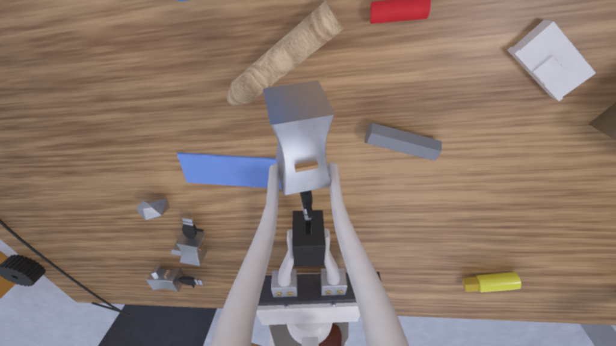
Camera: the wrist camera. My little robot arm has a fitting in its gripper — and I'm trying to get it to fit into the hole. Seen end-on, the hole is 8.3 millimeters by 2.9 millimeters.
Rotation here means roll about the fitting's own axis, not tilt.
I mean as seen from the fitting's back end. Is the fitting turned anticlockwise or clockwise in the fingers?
anticlockwise
